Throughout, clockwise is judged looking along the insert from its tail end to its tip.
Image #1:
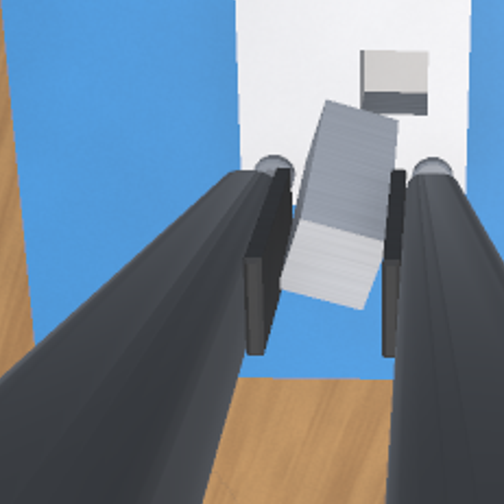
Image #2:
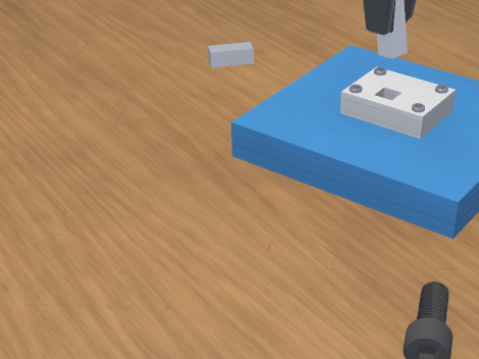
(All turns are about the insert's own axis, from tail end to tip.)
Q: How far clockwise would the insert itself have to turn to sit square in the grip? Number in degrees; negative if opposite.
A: -17
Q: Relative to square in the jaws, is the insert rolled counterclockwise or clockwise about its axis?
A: clockwise
